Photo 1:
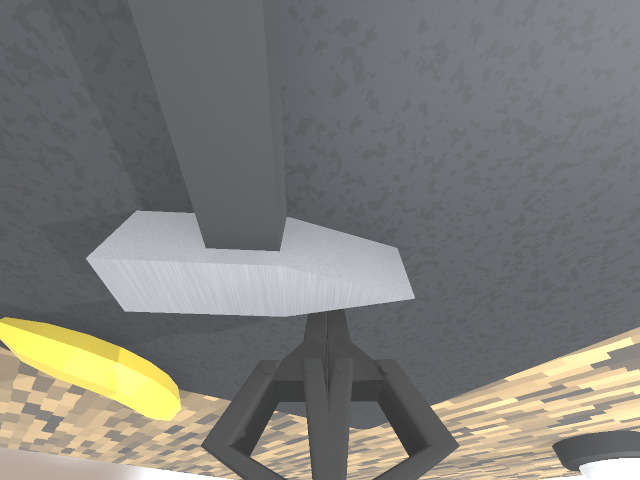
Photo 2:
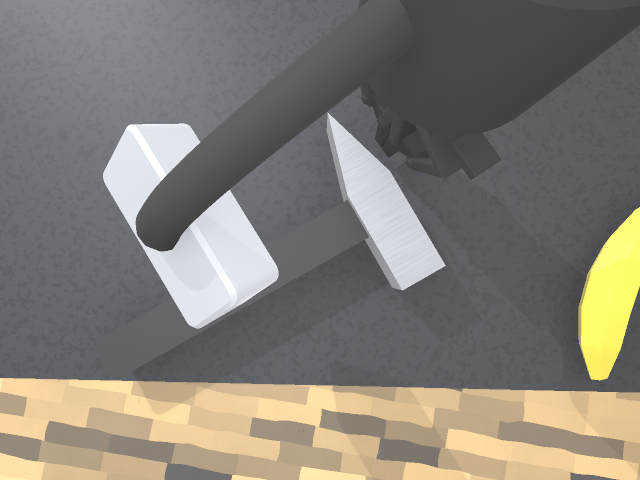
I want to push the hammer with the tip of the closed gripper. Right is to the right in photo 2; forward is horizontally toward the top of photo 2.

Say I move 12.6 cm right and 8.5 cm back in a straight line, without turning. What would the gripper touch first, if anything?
The banana
